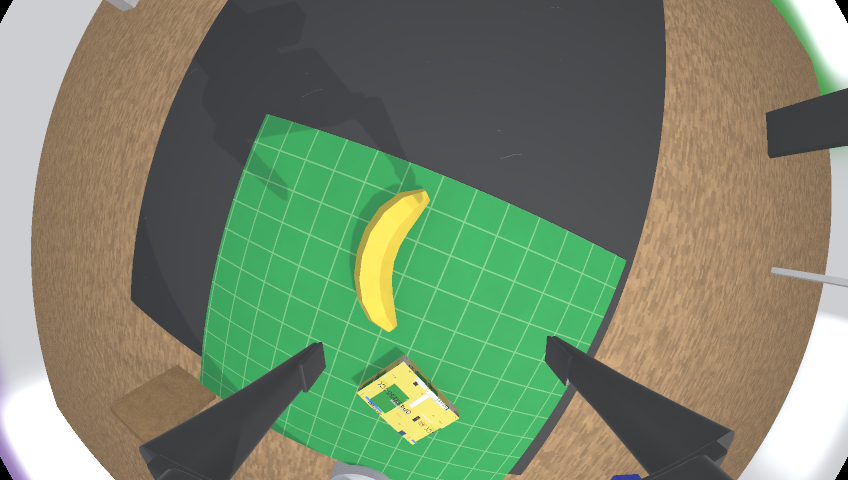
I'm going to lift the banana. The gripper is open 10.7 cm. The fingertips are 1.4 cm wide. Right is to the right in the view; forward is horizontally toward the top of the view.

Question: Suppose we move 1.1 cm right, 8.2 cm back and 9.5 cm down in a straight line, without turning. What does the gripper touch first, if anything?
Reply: Nothing
